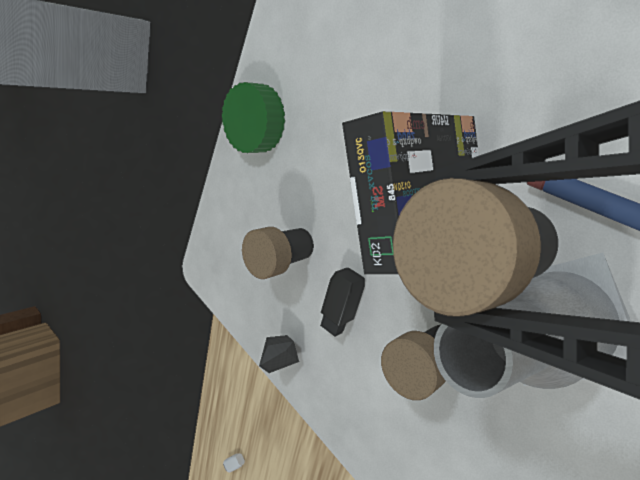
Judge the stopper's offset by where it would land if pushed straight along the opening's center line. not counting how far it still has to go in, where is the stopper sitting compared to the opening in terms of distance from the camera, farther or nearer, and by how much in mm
nearer, 30 mm

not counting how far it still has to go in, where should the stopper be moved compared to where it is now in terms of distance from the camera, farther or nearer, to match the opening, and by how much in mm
farther, 30 mm

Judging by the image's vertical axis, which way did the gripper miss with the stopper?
Up

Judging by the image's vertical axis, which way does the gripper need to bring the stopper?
Down
